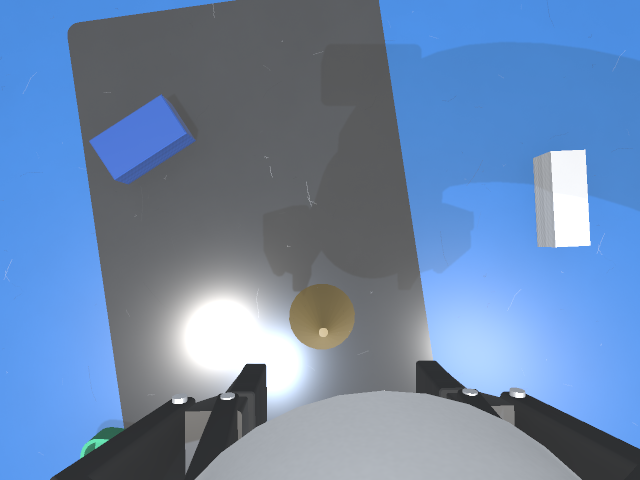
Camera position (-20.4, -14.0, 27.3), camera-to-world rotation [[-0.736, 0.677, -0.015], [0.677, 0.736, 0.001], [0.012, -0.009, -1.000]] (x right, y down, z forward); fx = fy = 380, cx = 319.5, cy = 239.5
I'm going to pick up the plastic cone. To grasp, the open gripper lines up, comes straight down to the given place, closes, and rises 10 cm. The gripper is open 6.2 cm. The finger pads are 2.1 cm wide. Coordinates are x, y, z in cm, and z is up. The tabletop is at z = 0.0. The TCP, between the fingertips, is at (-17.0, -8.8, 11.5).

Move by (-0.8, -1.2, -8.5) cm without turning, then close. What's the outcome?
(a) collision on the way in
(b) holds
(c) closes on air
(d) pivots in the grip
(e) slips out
b

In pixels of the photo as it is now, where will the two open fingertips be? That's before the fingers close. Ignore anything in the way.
(280, 317) and (376, 316)
